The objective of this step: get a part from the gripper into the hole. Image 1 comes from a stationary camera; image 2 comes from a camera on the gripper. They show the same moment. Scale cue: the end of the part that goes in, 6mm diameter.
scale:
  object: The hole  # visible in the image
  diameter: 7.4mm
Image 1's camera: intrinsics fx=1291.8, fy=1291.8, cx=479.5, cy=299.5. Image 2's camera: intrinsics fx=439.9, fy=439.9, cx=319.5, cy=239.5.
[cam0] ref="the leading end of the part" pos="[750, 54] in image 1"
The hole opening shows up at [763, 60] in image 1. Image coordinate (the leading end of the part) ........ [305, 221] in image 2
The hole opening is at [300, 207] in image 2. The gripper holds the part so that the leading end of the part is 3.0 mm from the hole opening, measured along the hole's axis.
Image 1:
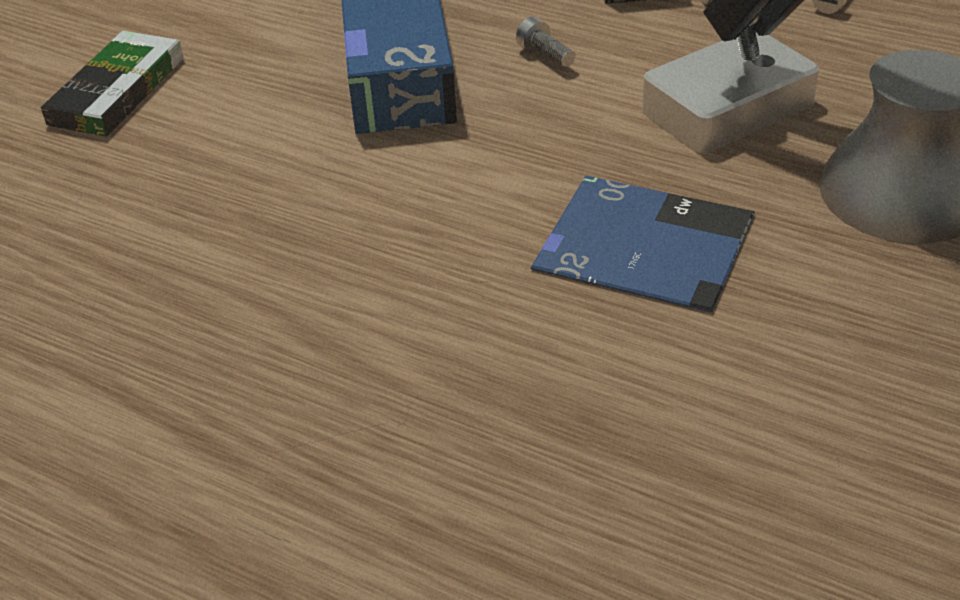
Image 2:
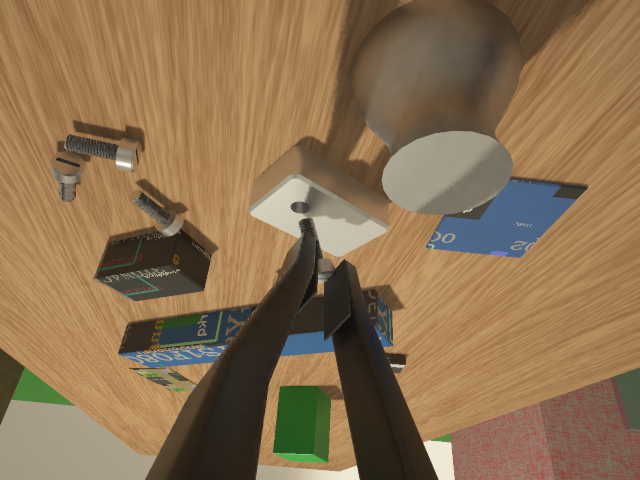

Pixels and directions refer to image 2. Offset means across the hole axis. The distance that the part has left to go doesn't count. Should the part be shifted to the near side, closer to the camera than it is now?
Yes
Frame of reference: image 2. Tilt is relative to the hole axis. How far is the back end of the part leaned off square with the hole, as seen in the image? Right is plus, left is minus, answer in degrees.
18.5°
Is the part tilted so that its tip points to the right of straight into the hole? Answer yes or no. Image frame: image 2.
no
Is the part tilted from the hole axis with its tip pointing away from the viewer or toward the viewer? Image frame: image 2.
toward
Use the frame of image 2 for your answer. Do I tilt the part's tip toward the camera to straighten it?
No.
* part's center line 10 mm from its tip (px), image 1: [745, 32]
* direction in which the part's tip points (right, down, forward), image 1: [0.31, 0.53, 0.79]
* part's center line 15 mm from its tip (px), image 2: [315, 258]
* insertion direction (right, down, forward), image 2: [0.06, -0.84, 0.54]
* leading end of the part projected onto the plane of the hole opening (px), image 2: [306, 214]
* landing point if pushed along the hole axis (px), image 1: [749, 62]
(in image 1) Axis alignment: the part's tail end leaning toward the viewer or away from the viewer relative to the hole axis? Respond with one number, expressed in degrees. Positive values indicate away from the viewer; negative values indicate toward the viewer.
-16.9
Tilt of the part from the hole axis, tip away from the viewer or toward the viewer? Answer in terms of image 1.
away
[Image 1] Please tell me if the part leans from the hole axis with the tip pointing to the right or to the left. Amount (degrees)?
12.2 deg right
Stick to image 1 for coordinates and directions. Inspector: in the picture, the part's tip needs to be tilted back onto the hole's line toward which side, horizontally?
Left
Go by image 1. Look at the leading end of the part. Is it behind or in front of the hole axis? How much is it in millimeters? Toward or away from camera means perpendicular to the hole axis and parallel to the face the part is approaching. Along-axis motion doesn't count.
2 mm in front
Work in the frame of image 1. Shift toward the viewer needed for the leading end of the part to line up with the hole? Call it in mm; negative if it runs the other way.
-2
